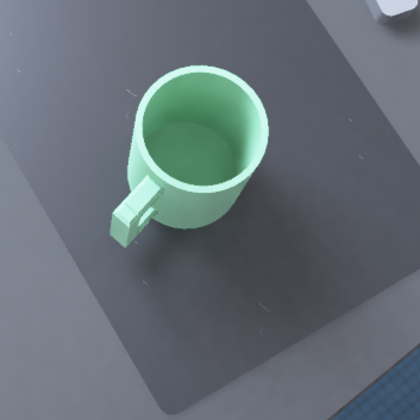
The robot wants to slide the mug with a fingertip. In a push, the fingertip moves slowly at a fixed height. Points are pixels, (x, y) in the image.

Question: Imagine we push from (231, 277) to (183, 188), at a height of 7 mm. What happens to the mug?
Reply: It slides along with almost no turn.

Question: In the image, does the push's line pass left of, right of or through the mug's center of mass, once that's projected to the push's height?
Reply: Through it
